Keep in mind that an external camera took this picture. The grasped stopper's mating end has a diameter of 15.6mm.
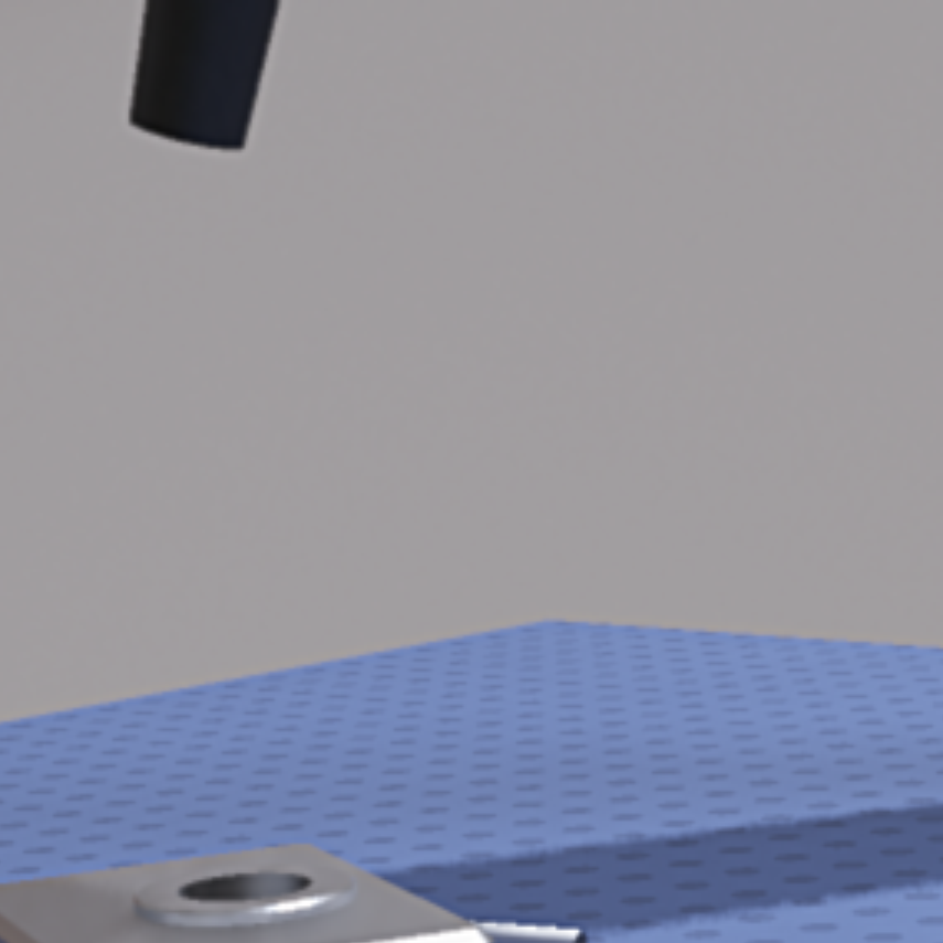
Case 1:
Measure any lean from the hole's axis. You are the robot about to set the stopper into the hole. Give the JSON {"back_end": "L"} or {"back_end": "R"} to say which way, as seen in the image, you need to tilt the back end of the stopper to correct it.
{"back_end": "L"}

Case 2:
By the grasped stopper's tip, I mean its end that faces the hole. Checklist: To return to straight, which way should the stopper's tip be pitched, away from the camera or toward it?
The tip should be pitched 10.9° toward the camera.

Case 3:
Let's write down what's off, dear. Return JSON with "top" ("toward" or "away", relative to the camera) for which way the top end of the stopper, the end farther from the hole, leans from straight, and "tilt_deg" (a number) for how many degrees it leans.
{"top": "toward", "tilt_deg": 10.9}

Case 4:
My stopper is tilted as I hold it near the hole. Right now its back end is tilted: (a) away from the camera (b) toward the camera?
b
